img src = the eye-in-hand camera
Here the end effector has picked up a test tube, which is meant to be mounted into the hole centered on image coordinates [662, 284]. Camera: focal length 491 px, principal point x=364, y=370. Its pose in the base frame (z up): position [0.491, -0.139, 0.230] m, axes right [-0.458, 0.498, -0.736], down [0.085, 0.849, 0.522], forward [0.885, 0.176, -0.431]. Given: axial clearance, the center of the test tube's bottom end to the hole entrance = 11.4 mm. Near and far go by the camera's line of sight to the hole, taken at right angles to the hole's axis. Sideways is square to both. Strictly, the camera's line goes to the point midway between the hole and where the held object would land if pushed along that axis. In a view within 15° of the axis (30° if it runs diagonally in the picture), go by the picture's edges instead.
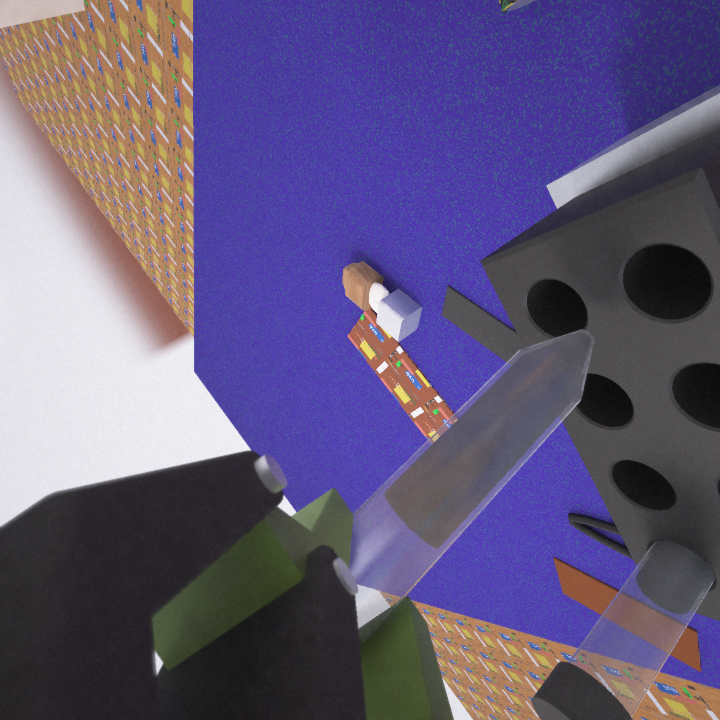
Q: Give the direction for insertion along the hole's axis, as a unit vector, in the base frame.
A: [0.00, 0.00, -1.00]
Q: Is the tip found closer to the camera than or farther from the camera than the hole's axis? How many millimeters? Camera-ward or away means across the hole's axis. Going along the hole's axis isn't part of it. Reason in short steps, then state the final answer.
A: Tip at x=585, y=336, hole at x=662, y=284
Gap along the axis ≈ 11.4 mm
Pushed straight in, it lands at x=608, y=315
Its miss has a component of 59.0 px farther from the camera
Scale that way ≈ 3.52 px/mm
Offset = 59.0 / 3.52 = 16.8 mm
Answer: 16.8 mm farther
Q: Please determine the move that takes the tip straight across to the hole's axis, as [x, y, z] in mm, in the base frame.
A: [-16.4, -5.0, 0.0]
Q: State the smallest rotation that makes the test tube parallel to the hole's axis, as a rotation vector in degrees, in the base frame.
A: [6, -5, 0]
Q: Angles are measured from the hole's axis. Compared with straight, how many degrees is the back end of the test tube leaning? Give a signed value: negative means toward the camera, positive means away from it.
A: +7°
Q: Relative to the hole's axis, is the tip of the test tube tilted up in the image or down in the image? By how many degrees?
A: 3° up
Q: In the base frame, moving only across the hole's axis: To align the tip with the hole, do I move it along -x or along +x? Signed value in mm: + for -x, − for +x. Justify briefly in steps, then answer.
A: Move down in the image ≈ 3.3 mm, along [-0.47, 0.88, 0.00]
Move farther from the camera ≈ -16.8 mm, along [0.88, 0.47, 0.00]
x: 3.3 × -0.47 + -16.8 × 0.88 = -16.3 mm
Answer: 16.3
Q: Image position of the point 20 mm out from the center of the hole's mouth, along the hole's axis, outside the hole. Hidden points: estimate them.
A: x=619, y=325
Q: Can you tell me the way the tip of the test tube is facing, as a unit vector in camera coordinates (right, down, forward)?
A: [0.72, -0.62, 0.33]
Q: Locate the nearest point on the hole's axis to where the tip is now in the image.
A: x=638, y=307
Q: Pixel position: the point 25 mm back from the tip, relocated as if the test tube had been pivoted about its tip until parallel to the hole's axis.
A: x=527, y=389
